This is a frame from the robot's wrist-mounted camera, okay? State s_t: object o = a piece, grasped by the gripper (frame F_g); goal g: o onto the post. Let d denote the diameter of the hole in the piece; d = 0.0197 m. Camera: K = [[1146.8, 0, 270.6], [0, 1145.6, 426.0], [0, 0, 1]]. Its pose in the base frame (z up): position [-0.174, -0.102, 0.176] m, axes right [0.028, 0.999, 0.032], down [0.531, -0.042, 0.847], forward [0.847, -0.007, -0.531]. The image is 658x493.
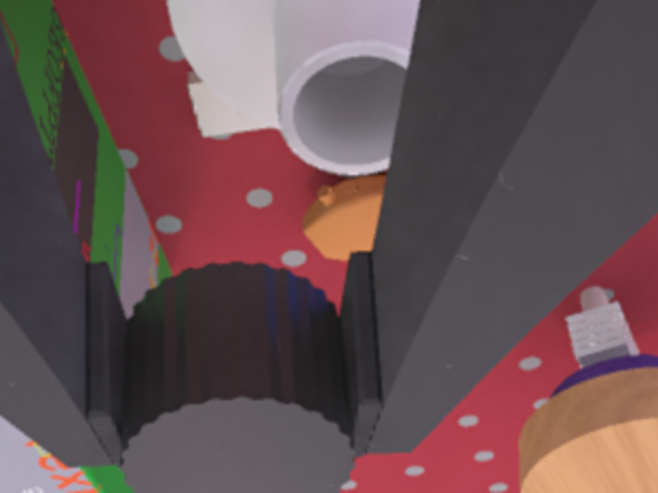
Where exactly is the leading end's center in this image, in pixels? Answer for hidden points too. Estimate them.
(234, 335)

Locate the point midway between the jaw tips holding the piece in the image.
(237, 397)

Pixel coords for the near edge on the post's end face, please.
(358, 43)

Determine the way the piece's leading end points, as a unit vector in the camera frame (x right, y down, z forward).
[-0.04, -0.82, 0.58]

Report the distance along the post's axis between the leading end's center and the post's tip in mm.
25.2 mm

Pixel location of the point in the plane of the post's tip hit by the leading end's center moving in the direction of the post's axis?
(232, 181)

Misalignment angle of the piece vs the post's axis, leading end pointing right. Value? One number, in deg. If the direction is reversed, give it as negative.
-1

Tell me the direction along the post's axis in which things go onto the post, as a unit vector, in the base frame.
[0.09, 0.00, -1.00]

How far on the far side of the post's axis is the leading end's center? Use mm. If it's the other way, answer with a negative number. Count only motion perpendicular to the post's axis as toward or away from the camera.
+8.8

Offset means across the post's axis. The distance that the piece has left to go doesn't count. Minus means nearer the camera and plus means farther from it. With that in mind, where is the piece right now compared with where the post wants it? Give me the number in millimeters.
+8.8 mm

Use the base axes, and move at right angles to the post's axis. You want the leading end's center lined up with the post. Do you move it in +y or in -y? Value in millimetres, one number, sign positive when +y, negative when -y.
+15.3

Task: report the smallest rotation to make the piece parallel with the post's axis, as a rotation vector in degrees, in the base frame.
[1, -2, 0]

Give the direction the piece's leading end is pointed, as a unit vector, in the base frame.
[0.05, -0.01, -1.00]

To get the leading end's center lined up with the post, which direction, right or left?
right
